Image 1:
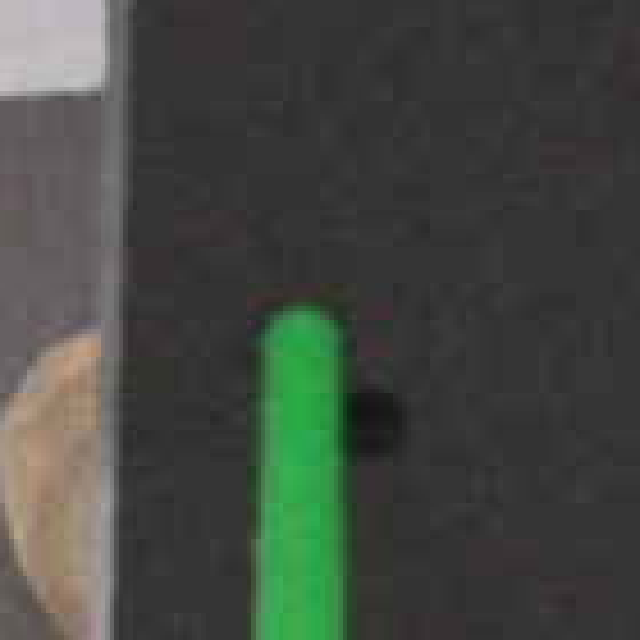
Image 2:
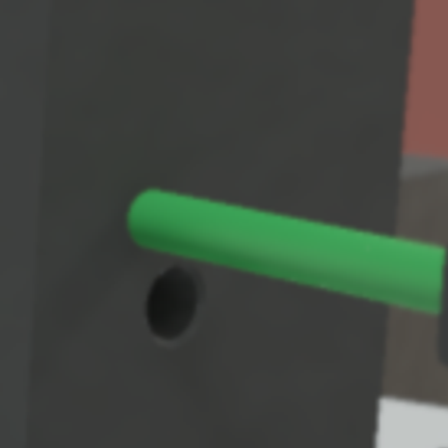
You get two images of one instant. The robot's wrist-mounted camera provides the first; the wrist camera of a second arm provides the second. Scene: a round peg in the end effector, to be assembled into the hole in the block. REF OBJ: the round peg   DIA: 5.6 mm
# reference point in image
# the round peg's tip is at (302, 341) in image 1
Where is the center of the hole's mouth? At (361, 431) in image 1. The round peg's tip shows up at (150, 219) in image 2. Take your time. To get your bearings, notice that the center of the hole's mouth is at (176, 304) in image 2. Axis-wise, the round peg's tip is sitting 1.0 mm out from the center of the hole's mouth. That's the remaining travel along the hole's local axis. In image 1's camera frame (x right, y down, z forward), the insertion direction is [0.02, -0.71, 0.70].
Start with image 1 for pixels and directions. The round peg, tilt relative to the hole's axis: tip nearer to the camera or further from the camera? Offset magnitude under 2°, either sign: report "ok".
ok

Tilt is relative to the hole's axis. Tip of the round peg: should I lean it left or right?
Left.

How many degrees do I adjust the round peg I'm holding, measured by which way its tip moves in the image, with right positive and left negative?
-3°

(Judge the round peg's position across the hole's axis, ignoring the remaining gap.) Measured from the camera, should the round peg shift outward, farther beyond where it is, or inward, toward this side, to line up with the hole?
Outward

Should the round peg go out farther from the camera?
Yes
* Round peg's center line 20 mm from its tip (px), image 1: (301, 505)
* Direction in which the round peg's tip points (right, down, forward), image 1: [0.08, -0.71, 0.70]
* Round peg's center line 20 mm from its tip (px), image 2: (295, 250)
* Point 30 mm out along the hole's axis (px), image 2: (409, 358)
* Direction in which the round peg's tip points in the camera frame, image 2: [-0.72, -0.18, 0.67]
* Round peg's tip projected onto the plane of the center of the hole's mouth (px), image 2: (143, 217)
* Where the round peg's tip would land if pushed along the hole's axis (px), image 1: (301, 333)
